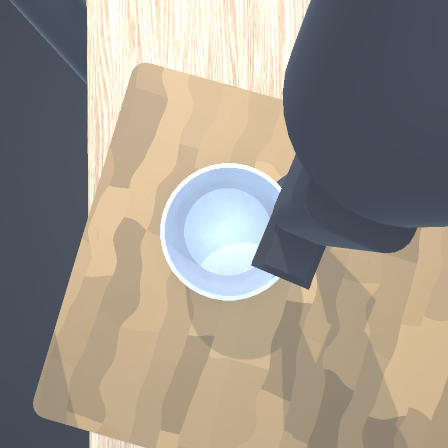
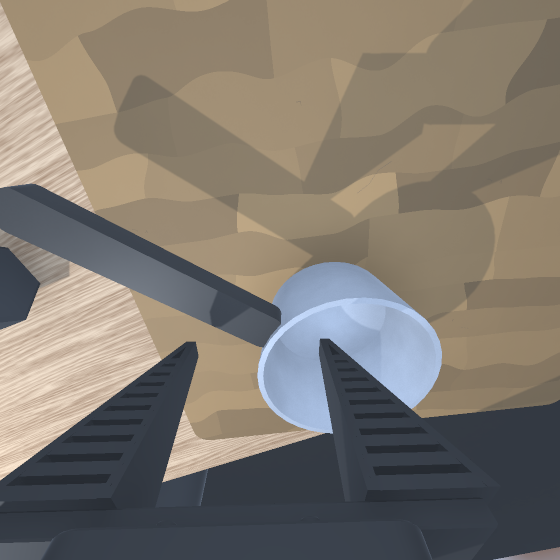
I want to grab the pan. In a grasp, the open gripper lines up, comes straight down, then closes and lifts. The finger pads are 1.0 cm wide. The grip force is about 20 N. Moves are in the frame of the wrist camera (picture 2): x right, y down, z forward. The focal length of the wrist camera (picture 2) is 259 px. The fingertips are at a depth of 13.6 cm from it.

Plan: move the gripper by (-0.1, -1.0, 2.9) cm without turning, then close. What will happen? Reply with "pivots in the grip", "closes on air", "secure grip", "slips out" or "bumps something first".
pivots in the grip
